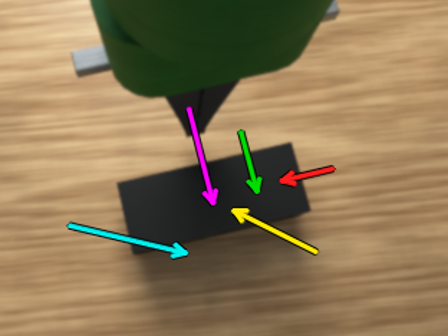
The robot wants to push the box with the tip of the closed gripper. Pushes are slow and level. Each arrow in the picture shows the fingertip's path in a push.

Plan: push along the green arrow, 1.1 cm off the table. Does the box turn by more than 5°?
Yes
